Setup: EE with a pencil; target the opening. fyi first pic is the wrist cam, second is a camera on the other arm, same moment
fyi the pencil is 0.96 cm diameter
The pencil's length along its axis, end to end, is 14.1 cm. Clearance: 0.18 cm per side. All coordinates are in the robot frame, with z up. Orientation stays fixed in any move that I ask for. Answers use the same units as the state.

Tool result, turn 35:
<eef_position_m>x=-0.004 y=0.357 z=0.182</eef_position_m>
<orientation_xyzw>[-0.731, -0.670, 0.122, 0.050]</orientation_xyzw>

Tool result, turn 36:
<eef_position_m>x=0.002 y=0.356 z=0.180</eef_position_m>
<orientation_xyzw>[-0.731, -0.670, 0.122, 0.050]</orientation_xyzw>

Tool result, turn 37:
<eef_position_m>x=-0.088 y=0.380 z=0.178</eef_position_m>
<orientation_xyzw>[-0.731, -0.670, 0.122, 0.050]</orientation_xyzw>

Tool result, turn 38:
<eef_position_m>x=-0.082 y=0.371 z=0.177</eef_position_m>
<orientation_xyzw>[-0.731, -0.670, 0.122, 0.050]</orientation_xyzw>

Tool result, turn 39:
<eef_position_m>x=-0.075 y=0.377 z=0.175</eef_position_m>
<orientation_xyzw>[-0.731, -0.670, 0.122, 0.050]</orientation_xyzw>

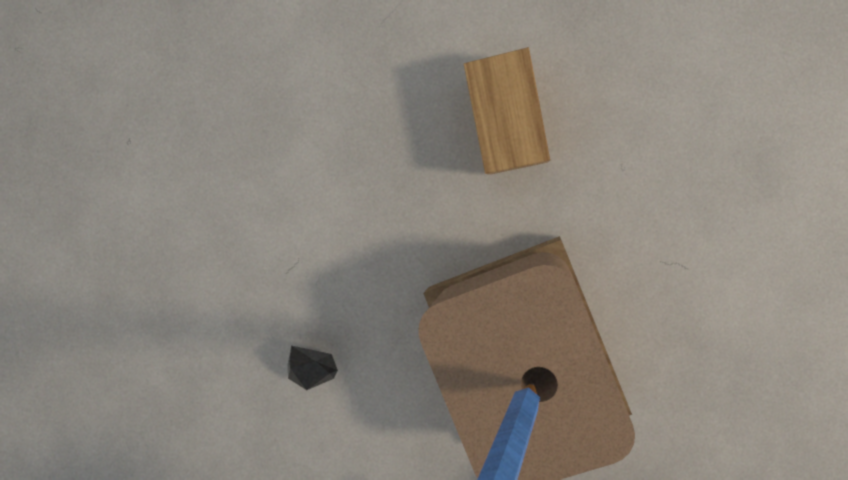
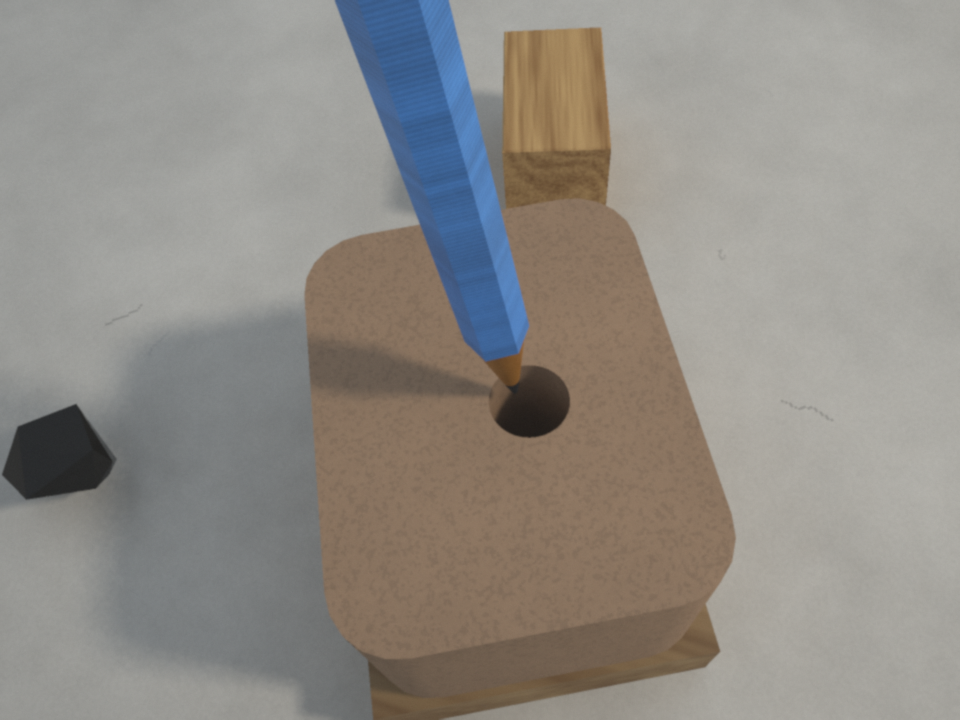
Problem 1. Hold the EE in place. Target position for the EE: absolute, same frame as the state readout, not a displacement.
x=-0.075 y=0.377 z=0.175
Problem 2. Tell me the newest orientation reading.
[-0.731, -0.670, 0.122, 0.050]
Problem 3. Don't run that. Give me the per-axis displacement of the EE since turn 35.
x=-0.071 y=0.020 z=-0.007
